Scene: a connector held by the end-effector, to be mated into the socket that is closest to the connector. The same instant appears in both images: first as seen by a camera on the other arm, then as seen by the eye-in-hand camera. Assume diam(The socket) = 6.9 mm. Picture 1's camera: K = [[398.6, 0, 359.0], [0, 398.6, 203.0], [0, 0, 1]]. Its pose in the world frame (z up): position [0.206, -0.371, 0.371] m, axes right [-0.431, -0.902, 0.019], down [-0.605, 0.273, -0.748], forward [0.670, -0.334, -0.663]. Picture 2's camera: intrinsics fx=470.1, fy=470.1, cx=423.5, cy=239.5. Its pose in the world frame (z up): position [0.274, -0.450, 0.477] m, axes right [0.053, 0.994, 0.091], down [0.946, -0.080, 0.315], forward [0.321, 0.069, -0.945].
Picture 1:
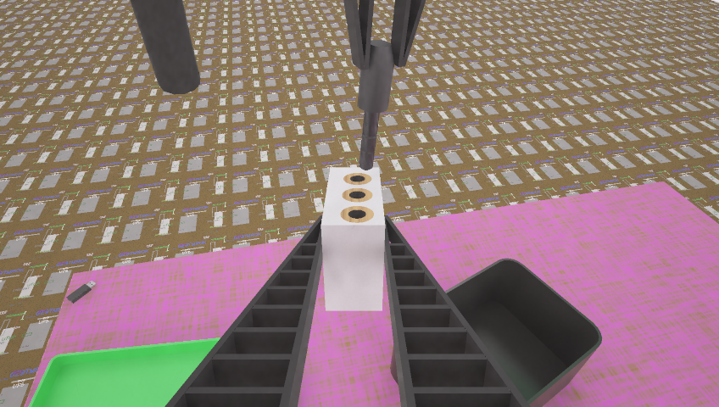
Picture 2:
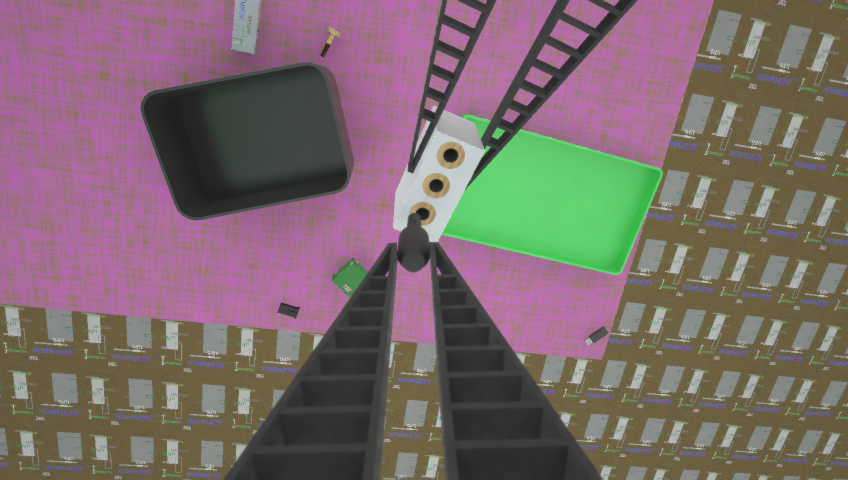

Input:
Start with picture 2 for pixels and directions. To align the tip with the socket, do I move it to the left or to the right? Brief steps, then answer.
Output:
Tip at [414, 218], socket at [422, 214]
Gap along the axis ≈ 4.8 mm
Pushed straight in, it lands at [414, 213]
Its miss has a component of 8.3 px to the left
Scale that way ≈ 2.09 px/mm
Offset = 8.3 / 2.09 = 4.0 mm
So: right
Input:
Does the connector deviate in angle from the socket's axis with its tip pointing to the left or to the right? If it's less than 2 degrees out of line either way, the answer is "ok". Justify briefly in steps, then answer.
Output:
Tip at [414, 218]
50 mm back along its center line: [413, 257]
If it were straight, that would be at [414, 281]
The difference has a component of 0.5 px to the left
At about 2.67 px/mm, that's 0.5 / 2.67 = 0.2 mm
Its rear end leans asin(0.2 / 50) = 0° that way
So: ok
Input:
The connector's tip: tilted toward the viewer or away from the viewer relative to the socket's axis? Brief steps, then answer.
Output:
If it were straight, the connector would be seen about 28° from end-on
It's seen about 17° from end-on
Its rear end leans 28 - 17 = 11° toward the viewer, so its tip points away from the viewer
So: away
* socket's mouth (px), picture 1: [357, 178]
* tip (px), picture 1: [365, 167]
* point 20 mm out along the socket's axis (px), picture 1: [357, 136]
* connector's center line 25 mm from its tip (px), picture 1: [371, 117]
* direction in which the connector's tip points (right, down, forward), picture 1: [-0.09, 0.77, 0.63]
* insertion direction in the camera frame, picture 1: [0.00, 0.88, 0.48]
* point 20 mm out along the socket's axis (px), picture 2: [423, 235]
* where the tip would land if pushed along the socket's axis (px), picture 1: [365, 177]
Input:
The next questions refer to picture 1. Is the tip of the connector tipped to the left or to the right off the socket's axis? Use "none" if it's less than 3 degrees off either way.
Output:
left
